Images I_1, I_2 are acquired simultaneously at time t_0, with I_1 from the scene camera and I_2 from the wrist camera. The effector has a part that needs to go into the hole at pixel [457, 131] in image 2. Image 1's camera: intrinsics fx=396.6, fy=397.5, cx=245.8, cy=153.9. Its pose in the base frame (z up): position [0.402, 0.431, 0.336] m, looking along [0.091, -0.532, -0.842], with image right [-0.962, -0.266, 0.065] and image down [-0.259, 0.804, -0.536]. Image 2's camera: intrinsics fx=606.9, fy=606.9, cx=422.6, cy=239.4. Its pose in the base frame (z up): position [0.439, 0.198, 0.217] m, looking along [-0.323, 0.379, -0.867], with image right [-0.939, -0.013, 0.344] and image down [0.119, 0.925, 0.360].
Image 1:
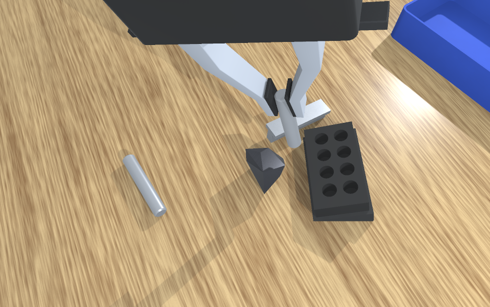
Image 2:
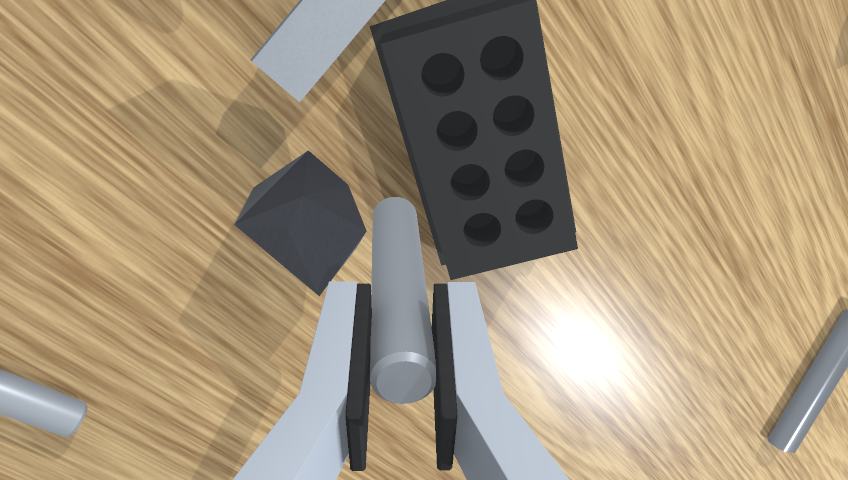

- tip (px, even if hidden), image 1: (294, 142)
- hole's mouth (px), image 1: (323, 154)
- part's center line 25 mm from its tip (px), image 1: (289, 124)
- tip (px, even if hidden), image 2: (394, 215)
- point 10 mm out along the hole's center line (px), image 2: (460, 142)
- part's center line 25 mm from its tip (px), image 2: (397, 267)
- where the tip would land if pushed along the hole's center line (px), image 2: (396, 165)
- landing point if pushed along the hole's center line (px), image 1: (301, 164)

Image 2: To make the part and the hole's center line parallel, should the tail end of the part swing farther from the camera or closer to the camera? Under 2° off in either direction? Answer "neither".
neither

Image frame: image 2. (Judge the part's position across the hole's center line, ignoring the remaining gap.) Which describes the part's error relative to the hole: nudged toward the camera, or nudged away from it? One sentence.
It's nudged away from the camera.

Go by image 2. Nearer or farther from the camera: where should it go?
nearer

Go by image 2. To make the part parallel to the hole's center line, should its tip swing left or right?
right

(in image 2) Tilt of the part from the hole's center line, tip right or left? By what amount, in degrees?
2° left

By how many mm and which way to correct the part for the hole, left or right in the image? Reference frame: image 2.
19 mm right

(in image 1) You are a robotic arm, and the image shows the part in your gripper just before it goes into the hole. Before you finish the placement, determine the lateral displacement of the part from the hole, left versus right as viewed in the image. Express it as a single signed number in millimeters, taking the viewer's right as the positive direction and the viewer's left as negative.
-20 mm

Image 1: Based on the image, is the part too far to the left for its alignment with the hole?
Yes

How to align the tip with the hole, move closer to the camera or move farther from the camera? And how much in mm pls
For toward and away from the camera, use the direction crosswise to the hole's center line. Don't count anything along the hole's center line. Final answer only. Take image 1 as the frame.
3 mm farther

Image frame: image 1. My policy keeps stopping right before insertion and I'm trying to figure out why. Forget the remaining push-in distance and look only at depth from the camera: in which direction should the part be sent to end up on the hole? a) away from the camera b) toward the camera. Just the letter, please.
a
